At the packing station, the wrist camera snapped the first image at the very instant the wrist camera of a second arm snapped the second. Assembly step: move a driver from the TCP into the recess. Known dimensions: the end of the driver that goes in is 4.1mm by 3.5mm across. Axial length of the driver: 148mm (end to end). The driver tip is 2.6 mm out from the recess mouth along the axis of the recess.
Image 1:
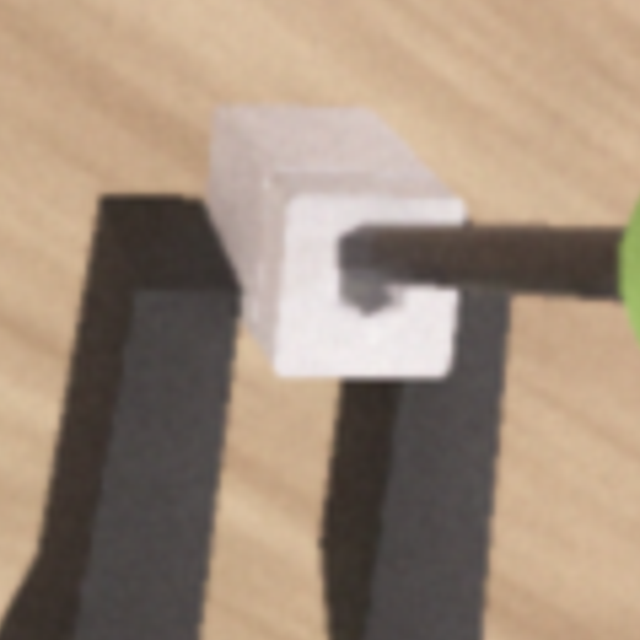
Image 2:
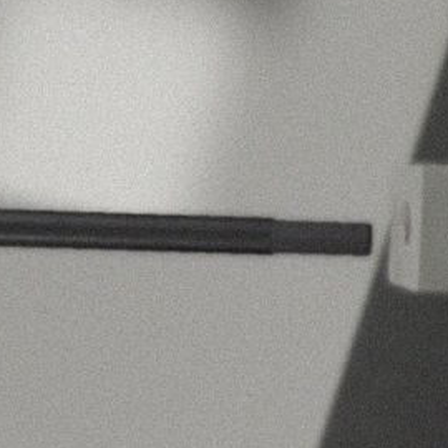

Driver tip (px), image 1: [361, 252]
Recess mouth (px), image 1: [370, 287]
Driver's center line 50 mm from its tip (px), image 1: [595, 263]
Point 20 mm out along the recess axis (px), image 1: [450, 386]
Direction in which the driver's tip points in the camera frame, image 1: [-0.46, -0.03, 0.89]
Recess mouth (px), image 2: [404, 226]
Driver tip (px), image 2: [371, 239]
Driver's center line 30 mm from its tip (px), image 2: [76, 230]
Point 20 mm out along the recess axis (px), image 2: [196, 217]
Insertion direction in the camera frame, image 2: [0.95, 0.05, 0.30]
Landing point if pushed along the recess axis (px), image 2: [396, 240]
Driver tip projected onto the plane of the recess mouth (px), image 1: [352, 241]
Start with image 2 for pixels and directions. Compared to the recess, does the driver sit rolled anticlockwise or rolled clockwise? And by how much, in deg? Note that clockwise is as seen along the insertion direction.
0°
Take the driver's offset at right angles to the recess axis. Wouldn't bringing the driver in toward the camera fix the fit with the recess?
Yes
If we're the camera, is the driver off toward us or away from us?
away from us
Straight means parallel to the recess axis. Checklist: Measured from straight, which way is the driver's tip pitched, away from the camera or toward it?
The tip is pitched 17° toward the camera.
